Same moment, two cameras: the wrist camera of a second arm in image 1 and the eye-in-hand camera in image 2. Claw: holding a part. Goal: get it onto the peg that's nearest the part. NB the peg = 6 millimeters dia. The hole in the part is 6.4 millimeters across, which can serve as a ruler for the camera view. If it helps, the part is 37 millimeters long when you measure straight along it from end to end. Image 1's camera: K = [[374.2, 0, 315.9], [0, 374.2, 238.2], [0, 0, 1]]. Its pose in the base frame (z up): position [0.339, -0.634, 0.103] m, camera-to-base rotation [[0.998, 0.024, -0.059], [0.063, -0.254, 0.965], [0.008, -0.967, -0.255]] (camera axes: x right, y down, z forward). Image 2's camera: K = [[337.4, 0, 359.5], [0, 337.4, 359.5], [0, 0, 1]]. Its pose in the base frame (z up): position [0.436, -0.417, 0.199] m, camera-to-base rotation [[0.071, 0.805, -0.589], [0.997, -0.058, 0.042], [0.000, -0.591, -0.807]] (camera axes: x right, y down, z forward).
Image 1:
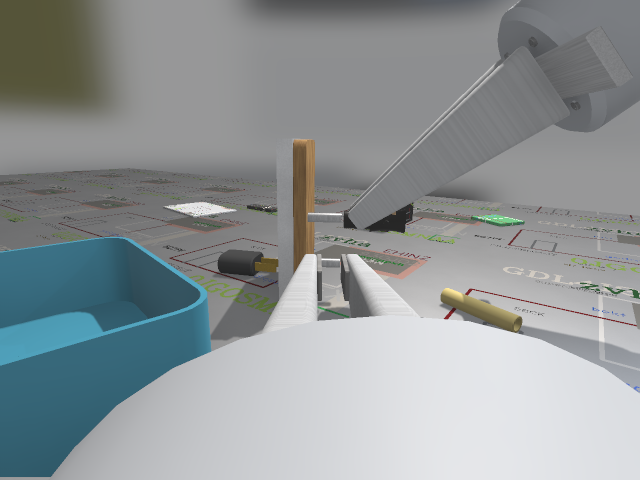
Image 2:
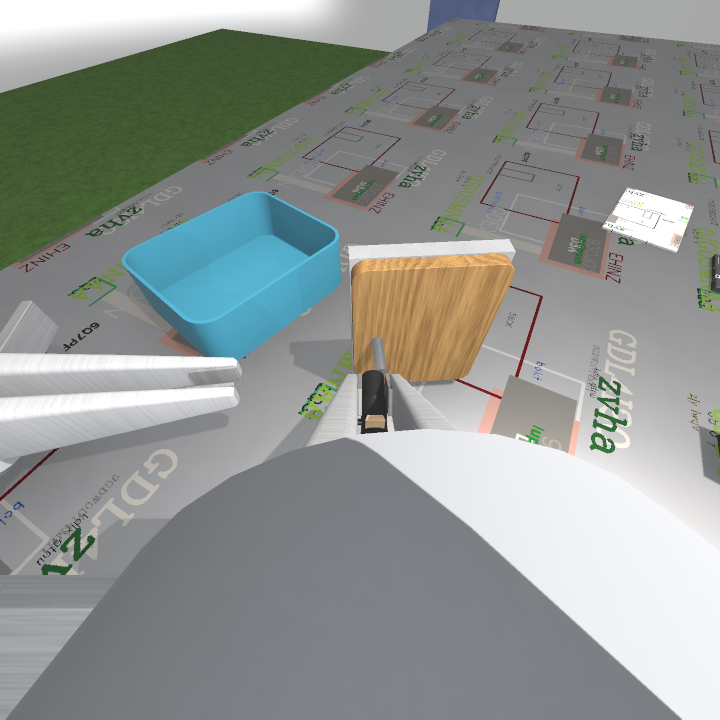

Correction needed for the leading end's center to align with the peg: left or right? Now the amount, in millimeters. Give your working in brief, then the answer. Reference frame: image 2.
Leading end at (372, 375), peg at (381, 372)
Gap along the axis ≈ 1.7 mm
Pushed straight on, it lands at (372, 372)
Its miss has a component of 8.7 px left
Scale that way ≈ 1.95 px/mm
Offset = 8.7 / 1.95 = 4.5 mm
Answer: right, 4.5 mm
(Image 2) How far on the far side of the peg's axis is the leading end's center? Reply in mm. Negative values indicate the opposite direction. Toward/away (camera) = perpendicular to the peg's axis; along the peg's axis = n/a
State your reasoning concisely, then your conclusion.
Image 2: leading end at (372, 375), peg at (381, 372)
Image 1: leading end at (344, 219), peg at (341, 217)
Let g be the gap along the axis, d the offset away from image 2's camera, and s the offset to the right in image 2
s ≈ -4.5 mm
In image 2 it looks 1.1 mm out along the axis: 0.83 g + 0.55 d + 0.01 s = 1.1
In image 1 it looks 0.9 mm across the axis (down is positive): 0.95 d - 0.3 s = 0.9
Solving: g = 1.7 mm, d = -0.5 mm
Answer: -0.5
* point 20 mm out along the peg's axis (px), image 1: (372, 218)
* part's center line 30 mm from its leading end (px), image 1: (392, 221)
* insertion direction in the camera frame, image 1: [-1.00, -0.02, 0.06]
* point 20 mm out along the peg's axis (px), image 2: (385, 407)
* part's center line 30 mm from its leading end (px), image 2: (374, 430)
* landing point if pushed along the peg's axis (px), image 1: (341, 219)
